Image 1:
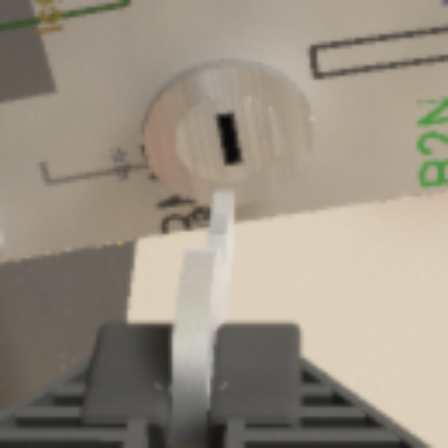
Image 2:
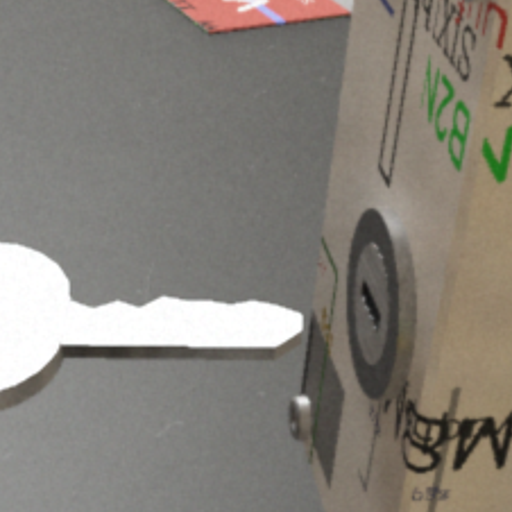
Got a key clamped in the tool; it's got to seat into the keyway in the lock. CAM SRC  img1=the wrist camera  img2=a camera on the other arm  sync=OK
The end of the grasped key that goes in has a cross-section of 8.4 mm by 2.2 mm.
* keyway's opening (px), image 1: (229, 139)
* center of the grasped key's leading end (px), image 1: (225, 199)
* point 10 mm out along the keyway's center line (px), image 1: (233, 185)
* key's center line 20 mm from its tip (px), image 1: (215, 283)
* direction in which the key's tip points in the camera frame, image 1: [0.00, -0.60, 0.80]
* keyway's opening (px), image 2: (371, 304)
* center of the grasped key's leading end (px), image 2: (301, 329)
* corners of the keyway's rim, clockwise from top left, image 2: (363, 276), (381, 315), (378, 333), (361, 293)
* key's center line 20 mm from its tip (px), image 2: (128, 327)
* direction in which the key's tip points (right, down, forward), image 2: [1.00, 0.01, 0.02]
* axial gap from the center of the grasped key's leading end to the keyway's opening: 8.9 mm
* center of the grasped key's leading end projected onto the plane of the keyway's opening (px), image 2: (375, 327)
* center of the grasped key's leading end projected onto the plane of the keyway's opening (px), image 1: (222, 157)
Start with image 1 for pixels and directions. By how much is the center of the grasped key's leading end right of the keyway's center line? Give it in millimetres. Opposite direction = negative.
-1.2
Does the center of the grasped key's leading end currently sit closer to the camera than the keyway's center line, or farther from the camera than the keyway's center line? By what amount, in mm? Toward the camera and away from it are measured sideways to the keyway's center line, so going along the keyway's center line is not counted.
3.0 mm farther
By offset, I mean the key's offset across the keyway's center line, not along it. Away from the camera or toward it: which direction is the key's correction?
Toward the camera.
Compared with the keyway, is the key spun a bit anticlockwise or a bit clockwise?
clockwise
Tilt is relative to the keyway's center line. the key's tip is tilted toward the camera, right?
no
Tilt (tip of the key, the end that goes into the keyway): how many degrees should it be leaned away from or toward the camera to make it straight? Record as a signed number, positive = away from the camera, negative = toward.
-10°
